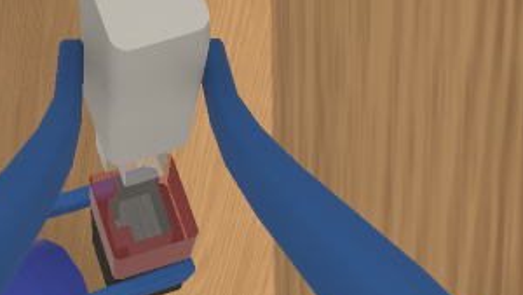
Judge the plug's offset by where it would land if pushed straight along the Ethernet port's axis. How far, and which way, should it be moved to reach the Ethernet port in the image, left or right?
2.6 mm right
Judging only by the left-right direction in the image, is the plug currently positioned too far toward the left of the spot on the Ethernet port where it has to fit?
Yes
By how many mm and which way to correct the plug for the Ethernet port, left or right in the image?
2.6 mm right
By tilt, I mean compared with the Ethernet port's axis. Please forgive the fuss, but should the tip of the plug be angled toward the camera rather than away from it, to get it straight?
No
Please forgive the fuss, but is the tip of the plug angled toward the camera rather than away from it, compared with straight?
Yes
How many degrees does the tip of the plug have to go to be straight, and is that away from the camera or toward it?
1.7°, away from the camera
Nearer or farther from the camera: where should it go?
nearer
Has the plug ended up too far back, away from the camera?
Yes
